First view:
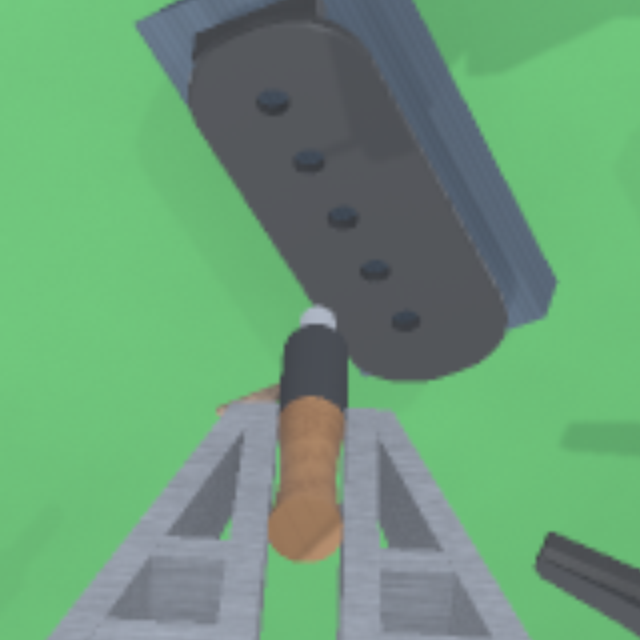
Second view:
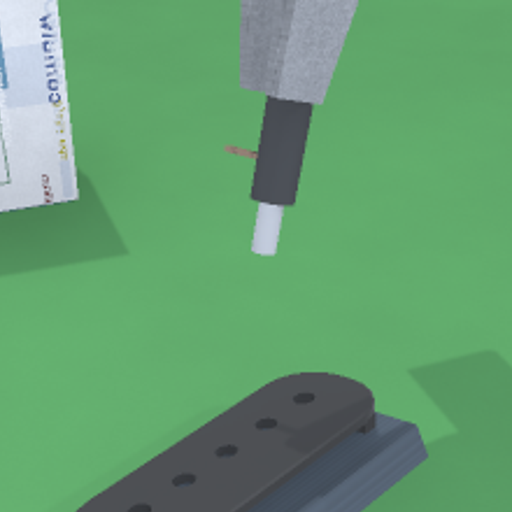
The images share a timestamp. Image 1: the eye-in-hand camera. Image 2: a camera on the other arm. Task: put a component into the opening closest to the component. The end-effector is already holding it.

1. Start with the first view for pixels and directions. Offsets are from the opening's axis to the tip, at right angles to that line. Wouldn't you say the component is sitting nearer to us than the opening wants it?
Yes

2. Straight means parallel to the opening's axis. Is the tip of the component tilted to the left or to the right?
The tip is tilted to the right.

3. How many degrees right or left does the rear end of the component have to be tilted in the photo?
2° right.

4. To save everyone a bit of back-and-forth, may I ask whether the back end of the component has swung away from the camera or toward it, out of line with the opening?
Toward

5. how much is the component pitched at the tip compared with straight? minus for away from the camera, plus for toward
-19°

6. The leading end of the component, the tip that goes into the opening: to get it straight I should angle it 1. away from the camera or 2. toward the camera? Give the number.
2
